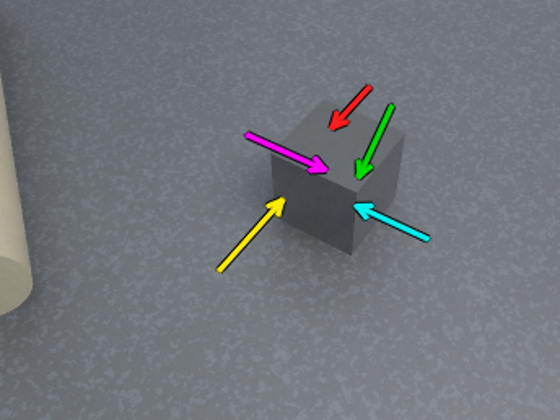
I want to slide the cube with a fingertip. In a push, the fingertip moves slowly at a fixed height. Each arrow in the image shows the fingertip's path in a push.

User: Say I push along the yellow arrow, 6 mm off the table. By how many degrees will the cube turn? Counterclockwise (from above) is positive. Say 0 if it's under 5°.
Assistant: -36
